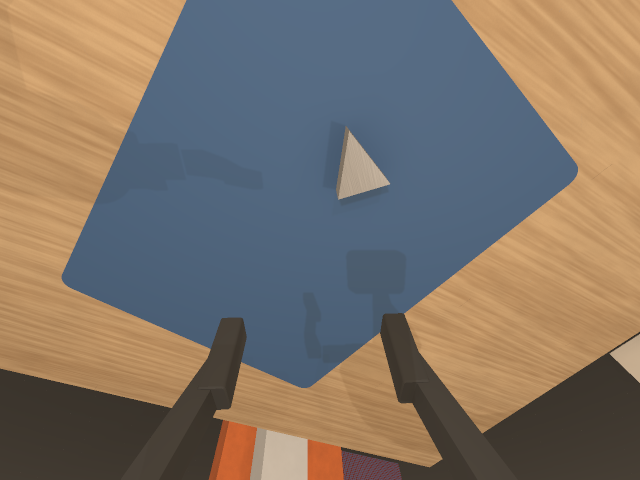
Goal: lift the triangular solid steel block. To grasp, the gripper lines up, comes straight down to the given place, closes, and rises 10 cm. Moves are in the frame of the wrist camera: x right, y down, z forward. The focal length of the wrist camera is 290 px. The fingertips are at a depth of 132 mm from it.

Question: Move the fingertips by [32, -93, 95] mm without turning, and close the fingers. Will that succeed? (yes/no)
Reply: yes
